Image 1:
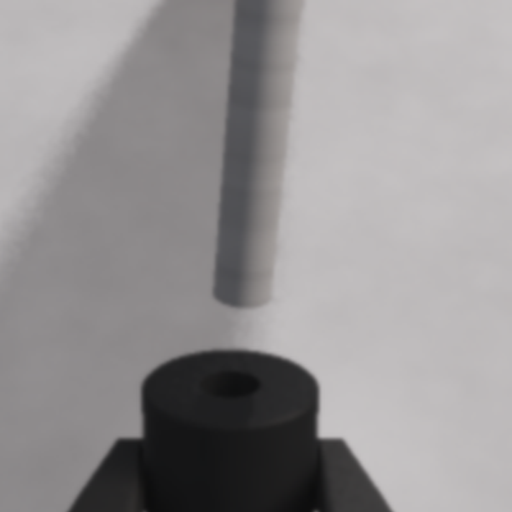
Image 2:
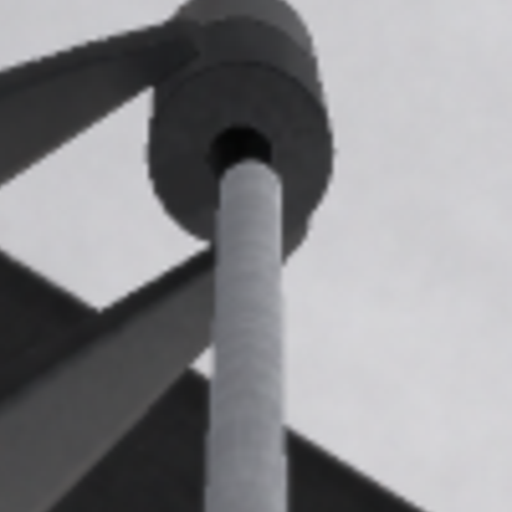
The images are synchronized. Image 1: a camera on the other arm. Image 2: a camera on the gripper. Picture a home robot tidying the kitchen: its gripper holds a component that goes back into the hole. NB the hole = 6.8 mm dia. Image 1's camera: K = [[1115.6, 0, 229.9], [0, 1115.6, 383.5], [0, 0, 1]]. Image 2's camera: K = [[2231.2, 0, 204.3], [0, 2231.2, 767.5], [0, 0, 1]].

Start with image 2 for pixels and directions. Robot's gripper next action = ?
Swing the component's tail end 6 degrees toward the top of the picture, pivoting on its leading end. Shift the component 1 mm to the left and 1 mm toward the top of the picture. Then slide it straight in.
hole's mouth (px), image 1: (230, 384)
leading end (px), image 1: (241, 295)
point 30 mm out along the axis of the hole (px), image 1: (230, 109)
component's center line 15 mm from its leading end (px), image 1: (254, 159)
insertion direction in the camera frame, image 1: [0.00, 0.90, 0.43]
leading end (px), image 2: (250, 191)
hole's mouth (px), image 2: (240, 157)
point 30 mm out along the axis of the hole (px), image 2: (244, 236)
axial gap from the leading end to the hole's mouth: 10 mm
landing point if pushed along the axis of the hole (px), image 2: (248, 166)
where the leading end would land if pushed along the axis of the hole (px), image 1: (241, 383)

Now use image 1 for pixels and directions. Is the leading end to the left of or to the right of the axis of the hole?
right
